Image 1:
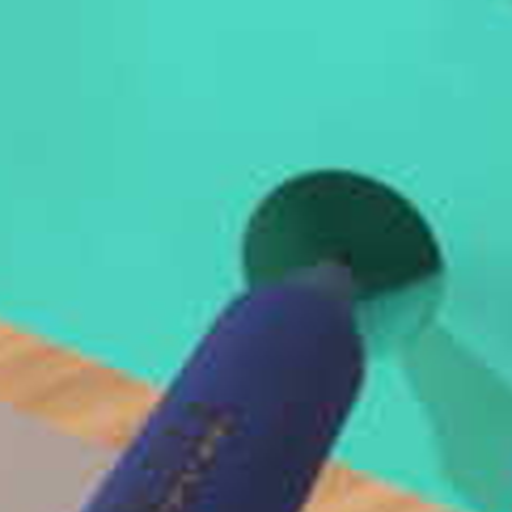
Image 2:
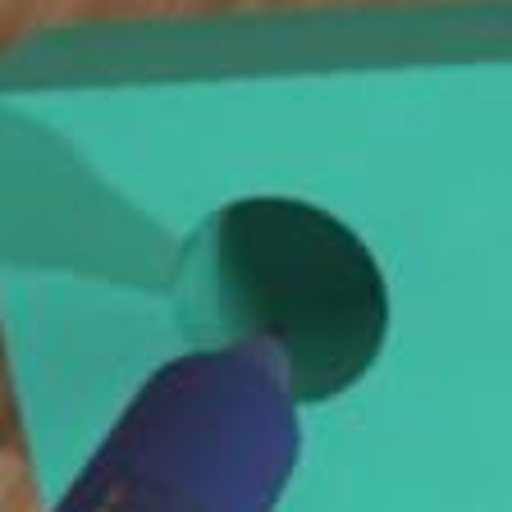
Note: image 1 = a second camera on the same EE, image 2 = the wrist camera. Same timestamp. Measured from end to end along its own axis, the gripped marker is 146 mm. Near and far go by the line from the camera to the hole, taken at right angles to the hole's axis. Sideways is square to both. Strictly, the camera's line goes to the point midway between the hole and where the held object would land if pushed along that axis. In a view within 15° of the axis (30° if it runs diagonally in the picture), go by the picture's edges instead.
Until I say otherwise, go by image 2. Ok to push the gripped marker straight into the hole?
Yes. It's lined up and straight, so guide it straight in.
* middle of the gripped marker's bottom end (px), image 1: [346, 257]
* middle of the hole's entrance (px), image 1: [342, 268]
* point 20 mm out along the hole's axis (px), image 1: [304, 335]
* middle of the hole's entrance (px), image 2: [279, 303]
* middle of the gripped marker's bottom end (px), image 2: [278, 331]
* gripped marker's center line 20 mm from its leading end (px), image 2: [236, 398]
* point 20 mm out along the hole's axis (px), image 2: [238, 368]
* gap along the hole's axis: 2 mm
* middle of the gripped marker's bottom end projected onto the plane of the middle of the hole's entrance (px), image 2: [282, 324]
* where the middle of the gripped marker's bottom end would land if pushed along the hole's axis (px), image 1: [350, 251]
